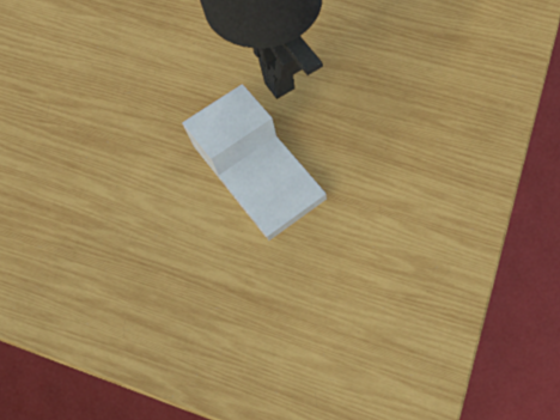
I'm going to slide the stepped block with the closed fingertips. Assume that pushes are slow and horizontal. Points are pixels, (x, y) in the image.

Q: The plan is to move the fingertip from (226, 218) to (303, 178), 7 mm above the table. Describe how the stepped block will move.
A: It slides, and turns counterclockwise by about 50° (seen from above).
